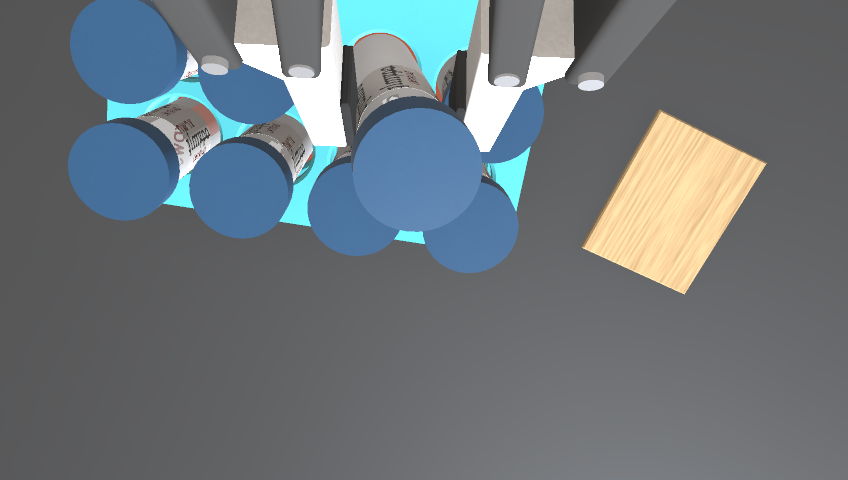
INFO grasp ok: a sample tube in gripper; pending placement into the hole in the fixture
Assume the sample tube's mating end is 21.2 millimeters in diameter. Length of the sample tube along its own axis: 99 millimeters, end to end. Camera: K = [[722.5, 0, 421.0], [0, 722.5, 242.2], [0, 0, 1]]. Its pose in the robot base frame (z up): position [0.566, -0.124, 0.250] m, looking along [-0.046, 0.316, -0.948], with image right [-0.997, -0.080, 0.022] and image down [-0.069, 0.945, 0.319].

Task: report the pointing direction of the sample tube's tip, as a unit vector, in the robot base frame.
[0.11, -0.11, -0.99]
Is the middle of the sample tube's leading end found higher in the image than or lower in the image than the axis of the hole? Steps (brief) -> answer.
Tip at [380, 67], hole at [380, 72]
Gap along the axis ≈ 1.6 mm
Pushed straight in, it lands at [380, 67]
Its miss has a component of 5.3 px toward the top of the picture
Scale that way ≈ 3.2 px/mm
Offset = 5.3 / 3.2 = 1.7 mm
Final answer: higher
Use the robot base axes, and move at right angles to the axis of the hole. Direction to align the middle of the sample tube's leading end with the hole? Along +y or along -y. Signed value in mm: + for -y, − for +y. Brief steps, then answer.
Move right ≈ -0.1 mm, along [-1.00, -0.08, 0.00]
Move toward the bottom of the picture ≈ 1.6 mm, along [-0.08, 1.00, 0.00]
y: -0.1 × -0.08 + 1.6 × 1.0 = 1.6 mm
Final answer: -1.6
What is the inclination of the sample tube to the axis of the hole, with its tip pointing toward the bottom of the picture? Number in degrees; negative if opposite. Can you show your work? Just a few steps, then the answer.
Tip at [380, 67]
50 mm back along its center line: [394, 107]
If it were straight, that would be at [374, 85]
The difference has a component of 22.9 px toward the bottom of the picture
At about 3.99 px/mm, that's 22.9 / 3.99 = 5.7 mm
Its tail end leans asin(5.7 / 50) = 7° that way, so its tip points toward the top of the picture
Final answer: -7
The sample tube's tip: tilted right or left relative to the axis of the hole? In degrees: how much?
left, 6 degrees
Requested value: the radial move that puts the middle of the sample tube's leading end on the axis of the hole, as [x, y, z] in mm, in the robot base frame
[-0.1, 1.6, 0.0]
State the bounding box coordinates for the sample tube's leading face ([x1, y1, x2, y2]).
[350, 36, 410, 97]
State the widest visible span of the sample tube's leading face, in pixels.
60 px
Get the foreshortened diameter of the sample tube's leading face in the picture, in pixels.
59 px
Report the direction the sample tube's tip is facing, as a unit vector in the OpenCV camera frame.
[-0.13, -0.42, 0.90]
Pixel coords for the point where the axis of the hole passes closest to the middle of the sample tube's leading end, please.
[380, 72]
